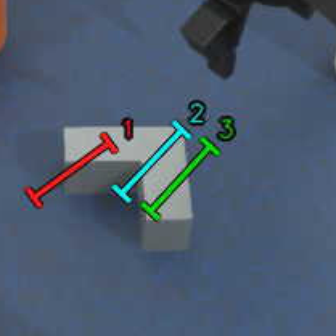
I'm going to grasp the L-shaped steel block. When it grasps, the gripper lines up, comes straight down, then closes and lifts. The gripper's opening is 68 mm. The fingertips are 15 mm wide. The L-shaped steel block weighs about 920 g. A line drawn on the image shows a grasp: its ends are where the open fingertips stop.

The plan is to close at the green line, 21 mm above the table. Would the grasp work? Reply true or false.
false
